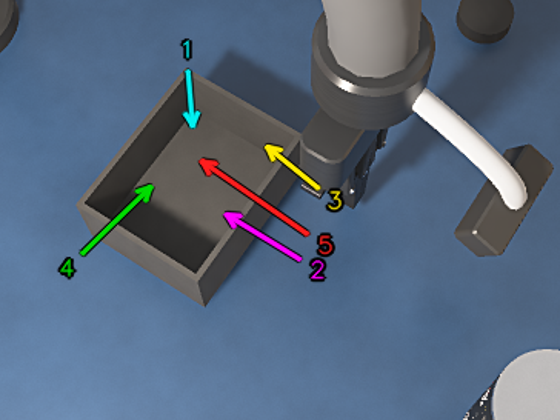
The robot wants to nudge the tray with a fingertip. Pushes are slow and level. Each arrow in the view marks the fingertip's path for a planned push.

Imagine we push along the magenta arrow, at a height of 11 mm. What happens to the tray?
It slides along with almost no turn.
